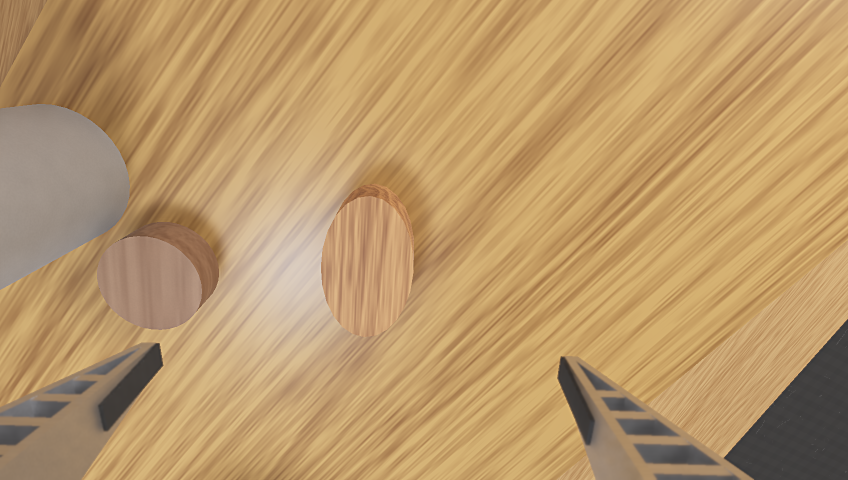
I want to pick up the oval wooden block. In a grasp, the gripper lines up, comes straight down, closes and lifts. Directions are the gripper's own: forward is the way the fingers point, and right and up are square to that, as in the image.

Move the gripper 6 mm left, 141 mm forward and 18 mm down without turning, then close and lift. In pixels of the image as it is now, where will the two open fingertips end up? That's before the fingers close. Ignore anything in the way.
(297, 223) and (466, 230)

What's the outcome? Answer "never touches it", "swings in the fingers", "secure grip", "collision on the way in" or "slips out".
secure grip
